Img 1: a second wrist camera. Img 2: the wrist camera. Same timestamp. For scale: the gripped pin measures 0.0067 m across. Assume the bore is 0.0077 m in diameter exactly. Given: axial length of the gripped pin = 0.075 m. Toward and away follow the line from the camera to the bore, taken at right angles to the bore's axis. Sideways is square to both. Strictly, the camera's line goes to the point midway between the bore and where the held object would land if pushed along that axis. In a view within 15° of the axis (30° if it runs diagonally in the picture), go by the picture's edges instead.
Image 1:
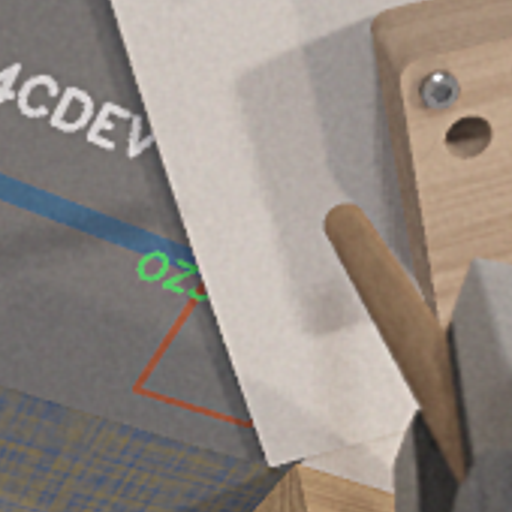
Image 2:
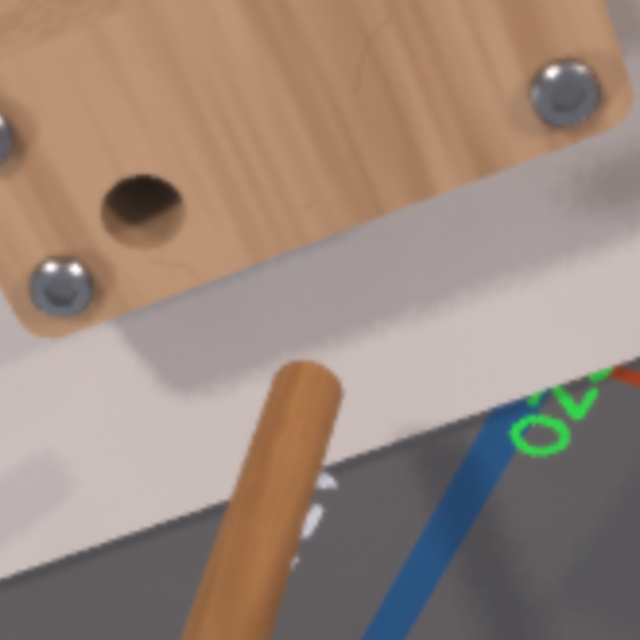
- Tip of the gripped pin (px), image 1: (344, 223)
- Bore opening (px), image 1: (468, 137)
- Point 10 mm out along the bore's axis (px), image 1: (489, 171)
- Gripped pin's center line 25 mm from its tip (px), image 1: (382, 284)
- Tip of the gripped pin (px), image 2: (308, 387)
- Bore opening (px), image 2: (143, 212)
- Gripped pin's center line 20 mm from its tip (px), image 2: (261, 528)
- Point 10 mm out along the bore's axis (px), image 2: (142, 269)
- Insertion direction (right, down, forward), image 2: [0.01, -0.54, 0.84]
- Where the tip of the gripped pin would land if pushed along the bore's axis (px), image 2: (305, 367)
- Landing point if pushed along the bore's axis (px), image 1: (340, 211)
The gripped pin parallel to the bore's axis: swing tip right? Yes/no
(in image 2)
No
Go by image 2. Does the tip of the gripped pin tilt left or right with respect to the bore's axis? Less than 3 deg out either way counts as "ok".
Right
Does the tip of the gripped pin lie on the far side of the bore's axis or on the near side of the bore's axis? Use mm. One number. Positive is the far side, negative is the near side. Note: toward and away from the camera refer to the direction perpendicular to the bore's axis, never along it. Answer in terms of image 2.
18.1
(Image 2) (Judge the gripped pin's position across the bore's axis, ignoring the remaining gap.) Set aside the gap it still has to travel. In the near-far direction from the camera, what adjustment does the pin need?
Move it nearer the camera.
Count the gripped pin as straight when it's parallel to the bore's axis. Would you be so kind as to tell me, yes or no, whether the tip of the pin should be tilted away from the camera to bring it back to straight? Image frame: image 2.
Yes
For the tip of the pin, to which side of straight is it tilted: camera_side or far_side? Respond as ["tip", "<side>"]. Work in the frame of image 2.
["tip", "camera_side"]
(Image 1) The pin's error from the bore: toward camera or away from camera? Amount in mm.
Away from camera, 2.2 mm.
